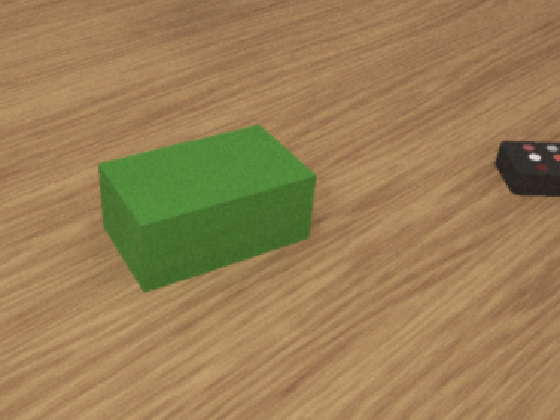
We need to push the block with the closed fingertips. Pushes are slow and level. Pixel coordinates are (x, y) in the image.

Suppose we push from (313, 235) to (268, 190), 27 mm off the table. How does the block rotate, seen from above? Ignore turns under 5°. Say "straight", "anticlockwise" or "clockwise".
anticlockwise
